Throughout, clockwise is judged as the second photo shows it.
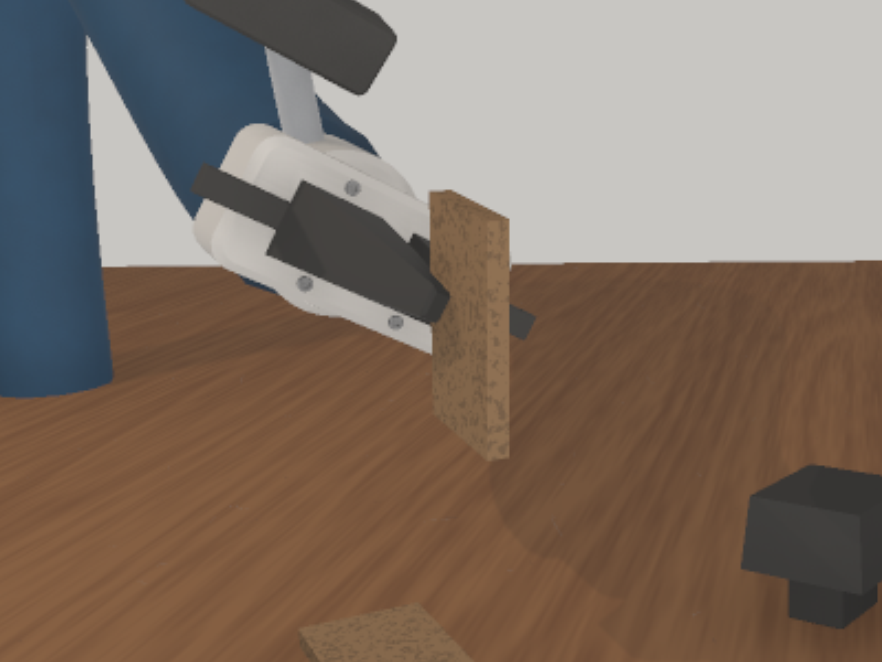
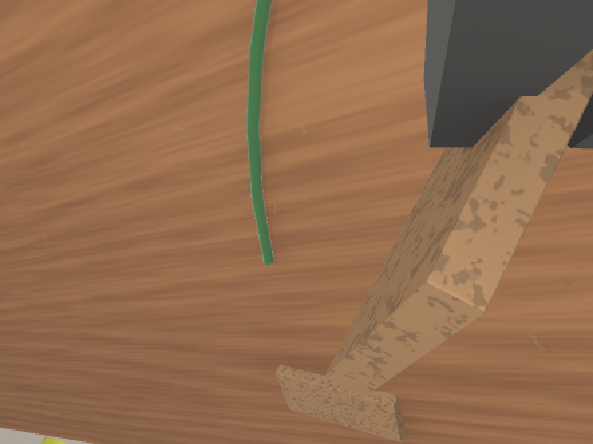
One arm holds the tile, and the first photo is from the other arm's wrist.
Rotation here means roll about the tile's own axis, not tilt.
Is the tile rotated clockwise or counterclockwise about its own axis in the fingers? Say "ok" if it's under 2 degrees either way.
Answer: clockwise
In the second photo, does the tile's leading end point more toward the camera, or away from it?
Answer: away
